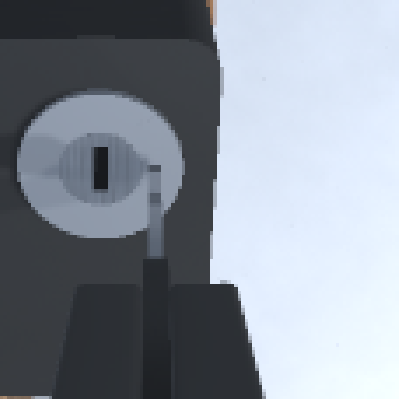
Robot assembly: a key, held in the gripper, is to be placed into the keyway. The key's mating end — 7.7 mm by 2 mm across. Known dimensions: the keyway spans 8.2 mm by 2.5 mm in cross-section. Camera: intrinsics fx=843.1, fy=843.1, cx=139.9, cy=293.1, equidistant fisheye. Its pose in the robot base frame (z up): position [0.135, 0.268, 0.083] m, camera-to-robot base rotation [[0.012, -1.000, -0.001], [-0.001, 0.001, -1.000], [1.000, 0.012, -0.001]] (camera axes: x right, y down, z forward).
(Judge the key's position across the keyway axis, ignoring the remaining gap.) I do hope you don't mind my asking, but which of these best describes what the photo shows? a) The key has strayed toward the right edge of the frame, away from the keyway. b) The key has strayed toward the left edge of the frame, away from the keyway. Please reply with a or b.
a
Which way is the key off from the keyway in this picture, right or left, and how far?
Right, 8.8 mm
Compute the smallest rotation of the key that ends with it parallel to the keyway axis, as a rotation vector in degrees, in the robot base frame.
[0, 0, 0]
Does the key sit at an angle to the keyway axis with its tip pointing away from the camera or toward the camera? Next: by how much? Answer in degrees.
0.0°
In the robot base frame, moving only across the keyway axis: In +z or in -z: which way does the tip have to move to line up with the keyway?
-z
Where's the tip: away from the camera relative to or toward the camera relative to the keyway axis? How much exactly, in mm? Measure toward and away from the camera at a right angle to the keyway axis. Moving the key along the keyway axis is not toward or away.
toward, 1.3 mm
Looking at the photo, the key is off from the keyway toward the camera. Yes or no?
Yes
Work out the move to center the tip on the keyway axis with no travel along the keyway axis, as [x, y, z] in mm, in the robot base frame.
[-0.7, -0.6, -8.9]
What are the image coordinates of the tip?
(154, 171)
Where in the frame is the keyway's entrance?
(100, 169)
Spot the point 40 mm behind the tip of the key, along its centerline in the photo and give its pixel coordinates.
(156, 330)
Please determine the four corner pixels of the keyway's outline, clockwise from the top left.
(92, 147), (107, 147), (108, 191), (93, 191)
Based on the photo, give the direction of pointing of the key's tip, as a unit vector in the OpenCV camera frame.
[0.01, -0.61, 0.79]
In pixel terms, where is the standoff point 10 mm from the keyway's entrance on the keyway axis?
(97, 201)
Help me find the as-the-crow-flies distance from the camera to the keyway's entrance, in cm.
13.9 cm
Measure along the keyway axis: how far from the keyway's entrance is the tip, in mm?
2.0 mm
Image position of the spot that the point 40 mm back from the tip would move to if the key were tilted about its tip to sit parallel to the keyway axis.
(156, 330)
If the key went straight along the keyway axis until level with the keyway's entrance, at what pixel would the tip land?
(154, 165)
